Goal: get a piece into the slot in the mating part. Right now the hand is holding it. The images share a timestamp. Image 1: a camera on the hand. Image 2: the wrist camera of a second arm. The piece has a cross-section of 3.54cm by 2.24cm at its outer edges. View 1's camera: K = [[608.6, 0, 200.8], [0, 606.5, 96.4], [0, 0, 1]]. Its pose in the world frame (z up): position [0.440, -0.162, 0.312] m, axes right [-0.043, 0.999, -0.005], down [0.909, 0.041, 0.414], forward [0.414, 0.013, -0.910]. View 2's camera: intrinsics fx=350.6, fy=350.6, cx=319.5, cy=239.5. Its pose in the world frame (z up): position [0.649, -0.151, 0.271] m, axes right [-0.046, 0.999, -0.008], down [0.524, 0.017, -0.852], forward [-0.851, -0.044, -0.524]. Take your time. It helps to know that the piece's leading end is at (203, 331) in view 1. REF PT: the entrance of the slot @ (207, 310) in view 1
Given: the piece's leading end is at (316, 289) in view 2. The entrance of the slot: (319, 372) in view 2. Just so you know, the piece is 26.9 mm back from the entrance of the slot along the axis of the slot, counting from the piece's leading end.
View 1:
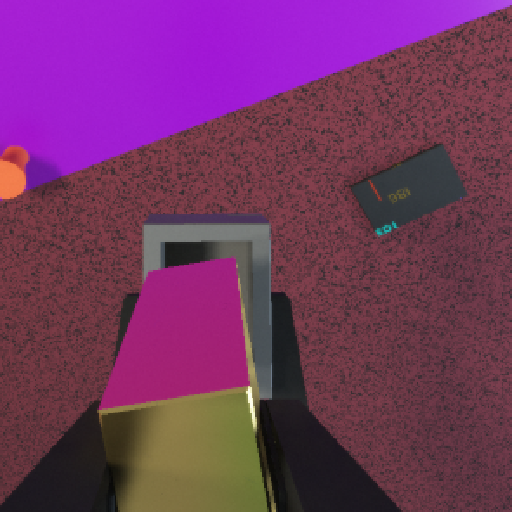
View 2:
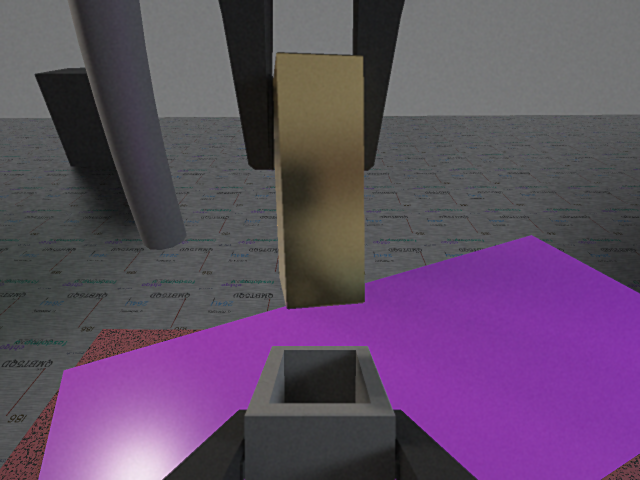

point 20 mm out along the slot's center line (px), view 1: (207, 330)
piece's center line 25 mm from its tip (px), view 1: (201, 378)
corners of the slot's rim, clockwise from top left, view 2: (284, 350), (355, 350), (371, 403), (268, 403)
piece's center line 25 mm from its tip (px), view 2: (314, 213)
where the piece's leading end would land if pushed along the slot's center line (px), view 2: (316, 369)
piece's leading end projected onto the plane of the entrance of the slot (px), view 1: (203, 303)

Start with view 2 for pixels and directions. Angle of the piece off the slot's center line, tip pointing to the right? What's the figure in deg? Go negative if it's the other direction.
1

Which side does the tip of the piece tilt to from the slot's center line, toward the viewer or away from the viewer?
away

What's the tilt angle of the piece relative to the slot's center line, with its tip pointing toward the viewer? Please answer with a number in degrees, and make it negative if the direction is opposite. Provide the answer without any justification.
-6

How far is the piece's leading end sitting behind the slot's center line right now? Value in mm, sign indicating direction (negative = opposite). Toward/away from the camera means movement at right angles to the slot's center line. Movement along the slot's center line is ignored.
2

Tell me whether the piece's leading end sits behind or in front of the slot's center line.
behind

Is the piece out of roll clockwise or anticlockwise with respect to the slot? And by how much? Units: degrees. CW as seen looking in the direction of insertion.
10° anticlockwise

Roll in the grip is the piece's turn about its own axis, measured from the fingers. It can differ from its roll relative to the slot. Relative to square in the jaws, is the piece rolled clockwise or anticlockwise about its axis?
anticlockwise

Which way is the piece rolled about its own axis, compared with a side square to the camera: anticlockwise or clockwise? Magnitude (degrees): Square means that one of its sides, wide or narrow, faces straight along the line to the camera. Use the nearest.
9° anticlockwise

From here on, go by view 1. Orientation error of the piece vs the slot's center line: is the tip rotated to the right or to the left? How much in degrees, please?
1° right

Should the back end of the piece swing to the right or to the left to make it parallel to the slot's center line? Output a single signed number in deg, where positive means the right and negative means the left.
1
